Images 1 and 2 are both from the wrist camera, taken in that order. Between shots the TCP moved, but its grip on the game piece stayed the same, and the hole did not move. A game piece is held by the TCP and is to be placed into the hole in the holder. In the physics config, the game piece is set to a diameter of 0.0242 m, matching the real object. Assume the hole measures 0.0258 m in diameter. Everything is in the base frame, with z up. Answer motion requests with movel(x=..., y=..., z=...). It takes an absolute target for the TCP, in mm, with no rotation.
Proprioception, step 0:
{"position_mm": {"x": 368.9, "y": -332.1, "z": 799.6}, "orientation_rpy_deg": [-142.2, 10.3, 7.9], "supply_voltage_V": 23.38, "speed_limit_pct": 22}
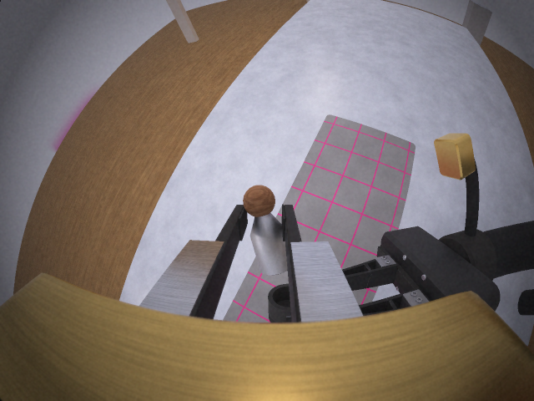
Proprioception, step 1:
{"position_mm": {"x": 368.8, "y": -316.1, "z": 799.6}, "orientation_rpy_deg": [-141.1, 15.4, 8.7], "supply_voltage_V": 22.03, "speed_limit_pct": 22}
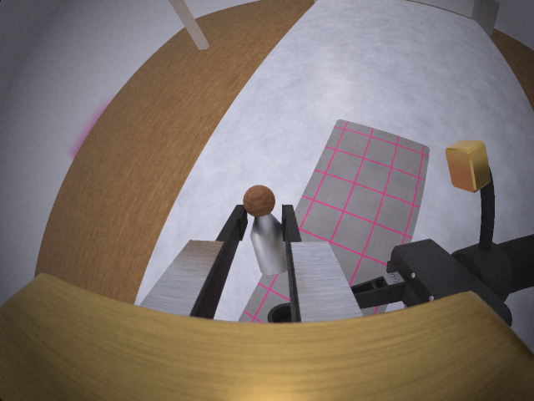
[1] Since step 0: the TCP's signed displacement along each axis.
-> {"x": -0.1, "y": 16.0, "z": 0.0}
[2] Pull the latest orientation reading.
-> [-141.1, 15.4, 8.7]
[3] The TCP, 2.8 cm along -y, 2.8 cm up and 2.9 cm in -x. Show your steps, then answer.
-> Now at {"x": 368.8, "y": -316.1, "z": 799.6}
Move by {"x": -29.0, "y": -28.0, "z": 28.0}
x: 368.8 - 29.0 = 339.8
y: -316.1 - 28.0 = -344.1
z: 799.6 + 28.0 = 827.6
So: movel(x=339.8, y=-344.1, z=827.6)
